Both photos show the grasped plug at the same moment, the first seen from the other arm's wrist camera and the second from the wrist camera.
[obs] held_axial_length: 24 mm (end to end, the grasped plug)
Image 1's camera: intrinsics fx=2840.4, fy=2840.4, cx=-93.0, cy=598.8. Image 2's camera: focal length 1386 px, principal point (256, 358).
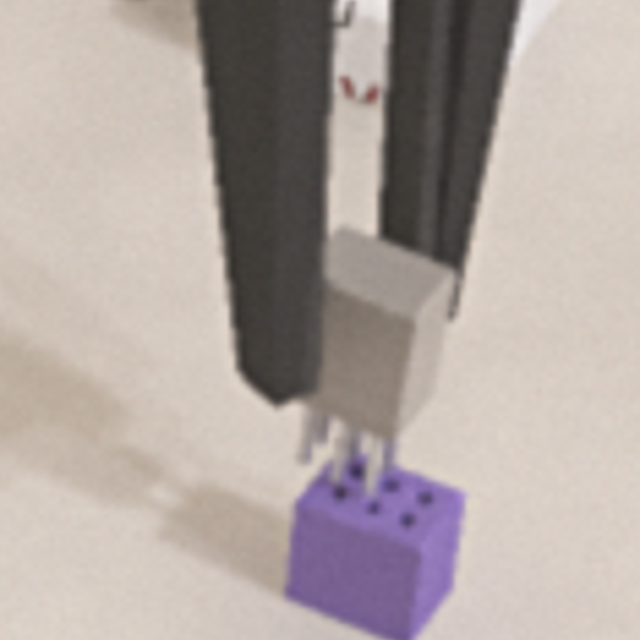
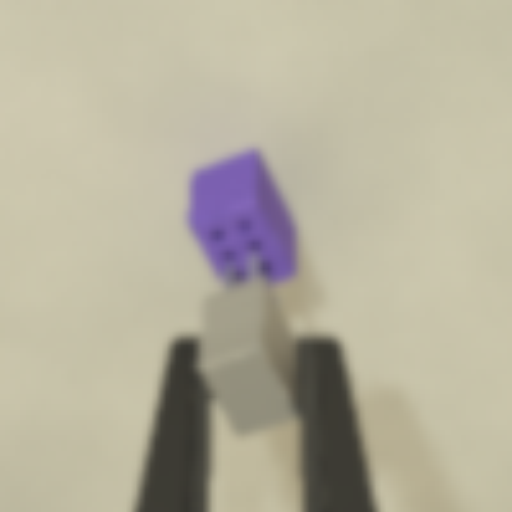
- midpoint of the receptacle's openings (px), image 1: (380, 494)
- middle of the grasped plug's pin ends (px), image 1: (344, 465)
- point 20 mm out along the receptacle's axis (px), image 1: (401, 327)
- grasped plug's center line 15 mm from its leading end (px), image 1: (365, 345)
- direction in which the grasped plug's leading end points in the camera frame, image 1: [-0.01, 0.68, 0.73]
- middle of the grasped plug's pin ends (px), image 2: (252, 283)
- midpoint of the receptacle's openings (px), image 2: (242, 252)
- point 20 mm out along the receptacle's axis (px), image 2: (240, 349)
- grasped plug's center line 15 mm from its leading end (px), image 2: (251, 350)
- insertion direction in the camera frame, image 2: [0.01, -0.63, 0.77]
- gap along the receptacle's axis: 2 mm
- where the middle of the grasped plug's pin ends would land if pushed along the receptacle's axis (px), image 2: (253, 276)
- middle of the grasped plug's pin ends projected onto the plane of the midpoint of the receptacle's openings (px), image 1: (343, 477)
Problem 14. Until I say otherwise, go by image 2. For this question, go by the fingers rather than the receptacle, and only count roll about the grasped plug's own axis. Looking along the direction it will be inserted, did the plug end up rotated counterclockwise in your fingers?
Yes
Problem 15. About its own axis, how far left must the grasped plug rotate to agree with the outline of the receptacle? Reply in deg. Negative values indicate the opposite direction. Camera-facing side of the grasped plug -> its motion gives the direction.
1
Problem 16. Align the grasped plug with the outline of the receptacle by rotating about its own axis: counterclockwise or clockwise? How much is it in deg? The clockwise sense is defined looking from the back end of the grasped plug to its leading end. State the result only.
1° counterclockwise
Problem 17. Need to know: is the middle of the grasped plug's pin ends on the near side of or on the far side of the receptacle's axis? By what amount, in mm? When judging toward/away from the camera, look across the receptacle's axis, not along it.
4 mm to the far side
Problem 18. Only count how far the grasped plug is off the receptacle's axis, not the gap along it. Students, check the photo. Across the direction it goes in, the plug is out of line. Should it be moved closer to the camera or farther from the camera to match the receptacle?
Closer
